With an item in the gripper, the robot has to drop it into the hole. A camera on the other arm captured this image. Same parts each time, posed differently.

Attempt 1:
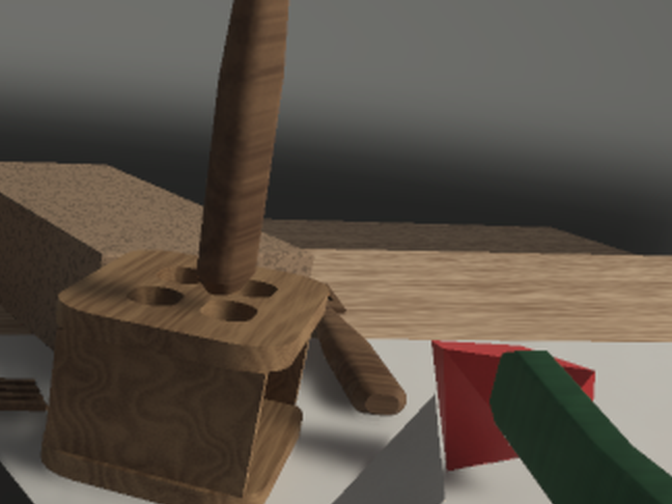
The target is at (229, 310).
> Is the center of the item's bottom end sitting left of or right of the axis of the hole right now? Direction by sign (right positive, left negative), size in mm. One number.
-2

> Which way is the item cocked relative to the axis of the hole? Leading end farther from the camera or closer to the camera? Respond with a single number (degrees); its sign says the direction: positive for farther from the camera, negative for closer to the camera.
+9

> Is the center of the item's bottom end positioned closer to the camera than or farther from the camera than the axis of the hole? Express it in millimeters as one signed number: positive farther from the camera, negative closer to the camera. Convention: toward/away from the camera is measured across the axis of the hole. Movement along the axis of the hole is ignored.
0

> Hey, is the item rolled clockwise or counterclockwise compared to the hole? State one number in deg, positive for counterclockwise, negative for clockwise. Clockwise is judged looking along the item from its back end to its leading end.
-24

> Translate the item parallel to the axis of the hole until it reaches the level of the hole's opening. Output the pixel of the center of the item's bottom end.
(220, 308)

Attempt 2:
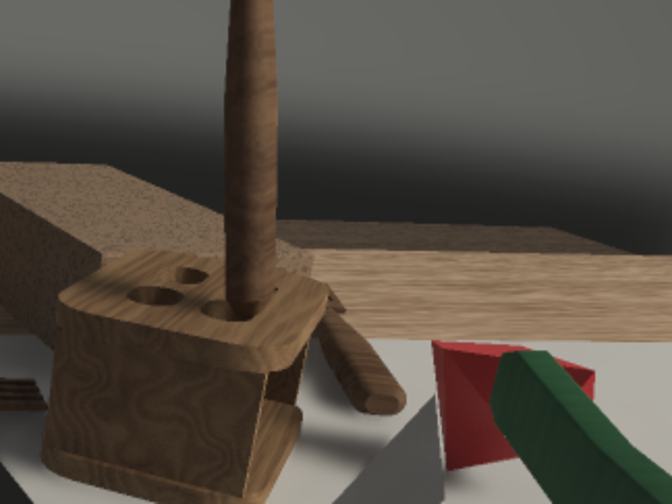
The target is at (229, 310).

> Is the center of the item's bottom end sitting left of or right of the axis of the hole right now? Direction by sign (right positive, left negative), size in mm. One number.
+5

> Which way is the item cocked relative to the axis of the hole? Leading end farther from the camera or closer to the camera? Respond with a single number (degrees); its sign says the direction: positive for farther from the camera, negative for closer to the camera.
-1

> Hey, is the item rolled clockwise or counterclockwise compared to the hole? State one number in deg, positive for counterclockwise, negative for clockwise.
-4

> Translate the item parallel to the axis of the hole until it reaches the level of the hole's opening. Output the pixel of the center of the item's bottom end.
(249, 313)

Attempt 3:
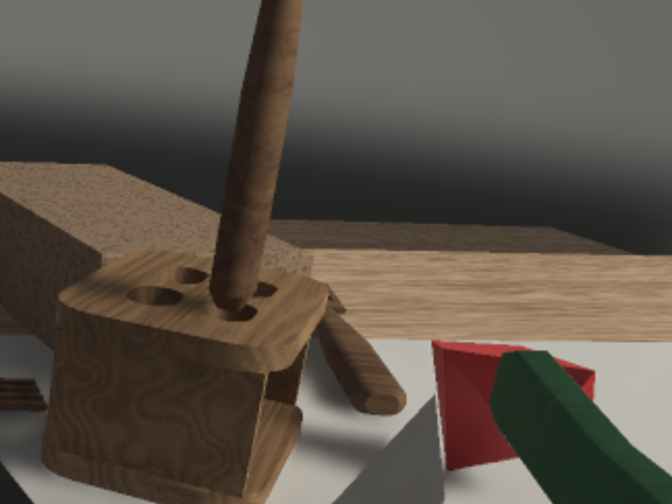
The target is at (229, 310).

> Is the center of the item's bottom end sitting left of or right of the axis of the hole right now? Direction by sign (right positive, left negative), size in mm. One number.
0

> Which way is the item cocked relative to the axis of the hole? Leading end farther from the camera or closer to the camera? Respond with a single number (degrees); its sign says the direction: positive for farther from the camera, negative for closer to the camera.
0

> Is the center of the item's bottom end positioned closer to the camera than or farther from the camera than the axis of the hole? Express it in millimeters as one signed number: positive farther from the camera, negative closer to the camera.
0

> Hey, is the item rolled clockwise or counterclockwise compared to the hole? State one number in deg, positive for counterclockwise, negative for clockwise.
0

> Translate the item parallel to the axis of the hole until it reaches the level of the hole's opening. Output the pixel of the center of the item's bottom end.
(229, 310)

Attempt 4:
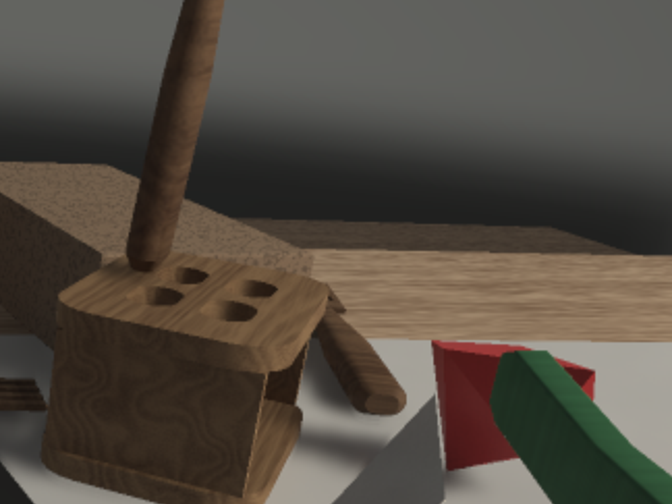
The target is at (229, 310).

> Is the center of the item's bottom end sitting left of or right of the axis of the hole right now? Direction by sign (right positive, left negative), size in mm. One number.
-22

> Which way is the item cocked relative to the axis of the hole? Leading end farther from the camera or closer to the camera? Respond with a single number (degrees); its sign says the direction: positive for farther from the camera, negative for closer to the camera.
+3

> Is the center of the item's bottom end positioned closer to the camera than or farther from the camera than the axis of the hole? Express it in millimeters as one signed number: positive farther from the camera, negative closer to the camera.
+23

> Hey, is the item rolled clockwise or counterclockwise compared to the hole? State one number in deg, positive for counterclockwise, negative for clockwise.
0

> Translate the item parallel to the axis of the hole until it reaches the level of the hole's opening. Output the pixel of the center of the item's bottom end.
(143, 274)

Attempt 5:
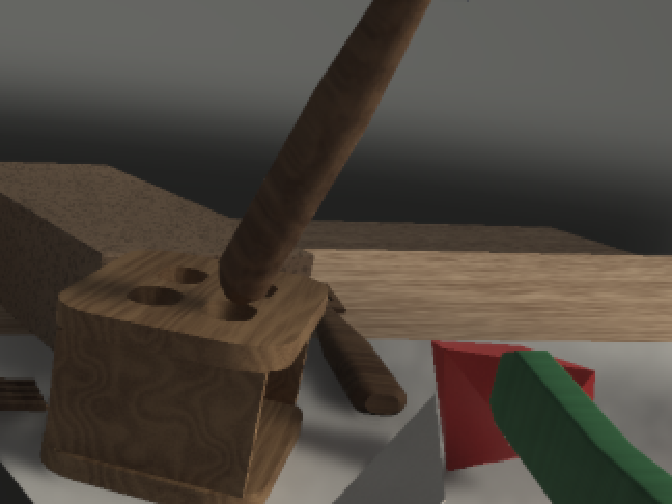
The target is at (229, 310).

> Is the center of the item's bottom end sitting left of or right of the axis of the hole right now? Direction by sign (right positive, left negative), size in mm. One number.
0

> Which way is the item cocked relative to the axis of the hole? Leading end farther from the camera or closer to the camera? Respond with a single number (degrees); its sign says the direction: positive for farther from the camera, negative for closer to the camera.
+14

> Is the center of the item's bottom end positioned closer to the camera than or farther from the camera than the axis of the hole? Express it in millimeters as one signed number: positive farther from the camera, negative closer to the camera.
+2

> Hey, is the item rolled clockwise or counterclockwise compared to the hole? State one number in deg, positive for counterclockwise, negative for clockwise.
+36

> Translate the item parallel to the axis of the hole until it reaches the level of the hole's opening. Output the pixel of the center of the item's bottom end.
(230, 308)

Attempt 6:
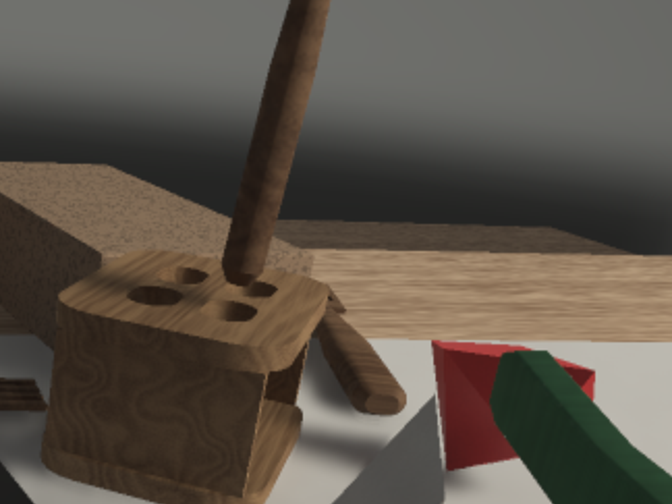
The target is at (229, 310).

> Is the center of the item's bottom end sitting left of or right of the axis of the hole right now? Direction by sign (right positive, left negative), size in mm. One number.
+1

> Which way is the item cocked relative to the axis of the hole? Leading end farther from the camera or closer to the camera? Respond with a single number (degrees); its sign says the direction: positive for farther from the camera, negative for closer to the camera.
+1

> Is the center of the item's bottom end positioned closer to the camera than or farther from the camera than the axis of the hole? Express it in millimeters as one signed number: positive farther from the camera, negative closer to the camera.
+5

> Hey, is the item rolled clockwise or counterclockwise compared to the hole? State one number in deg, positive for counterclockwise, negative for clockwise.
+8

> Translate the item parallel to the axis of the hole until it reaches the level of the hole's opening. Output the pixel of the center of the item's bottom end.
(234, 305)

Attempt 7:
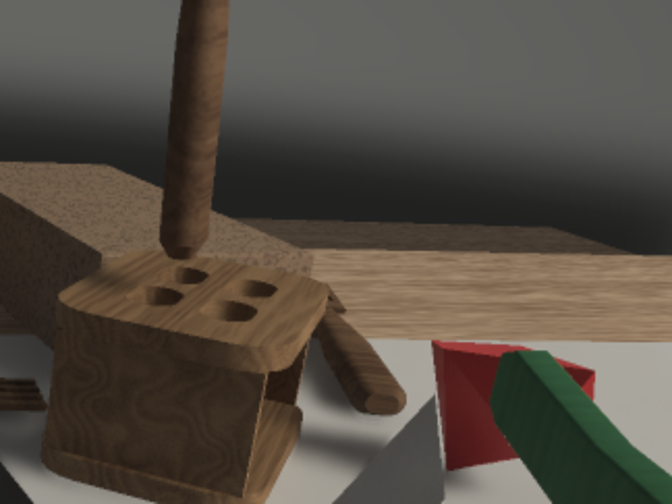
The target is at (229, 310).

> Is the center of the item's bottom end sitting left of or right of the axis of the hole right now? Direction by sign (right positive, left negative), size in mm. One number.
-13

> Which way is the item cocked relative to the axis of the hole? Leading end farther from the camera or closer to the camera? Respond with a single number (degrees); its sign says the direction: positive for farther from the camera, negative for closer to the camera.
+3

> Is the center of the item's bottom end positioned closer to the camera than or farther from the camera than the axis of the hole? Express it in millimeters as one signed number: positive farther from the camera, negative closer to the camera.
+9

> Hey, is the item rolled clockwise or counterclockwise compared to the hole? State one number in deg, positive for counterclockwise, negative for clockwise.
-1

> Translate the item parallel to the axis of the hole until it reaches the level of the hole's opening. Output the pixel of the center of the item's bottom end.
(176, 293)

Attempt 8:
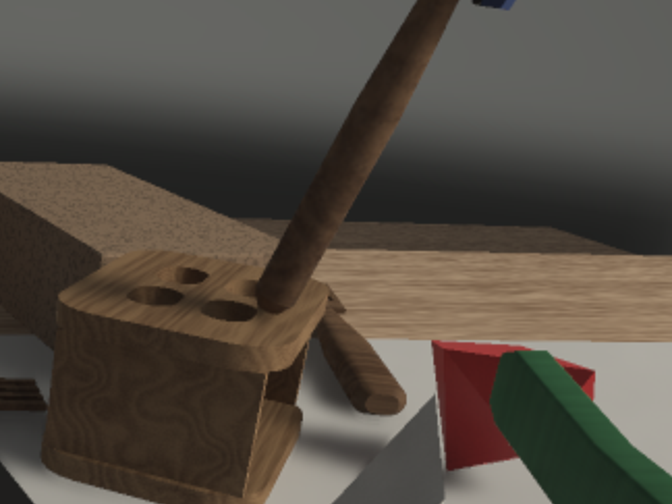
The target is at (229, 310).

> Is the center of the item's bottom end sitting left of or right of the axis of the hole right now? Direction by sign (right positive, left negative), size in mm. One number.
+9

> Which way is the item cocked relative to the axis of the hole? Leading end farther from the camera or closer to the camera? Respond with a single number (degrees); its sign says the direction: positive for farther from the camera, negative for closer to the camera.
+9

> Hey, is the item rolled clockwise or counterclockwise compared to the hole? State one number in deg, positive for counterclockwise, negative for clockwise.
+4

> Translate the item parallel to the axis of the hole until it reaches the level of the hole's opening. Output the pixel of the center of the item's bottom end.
(267, 314)
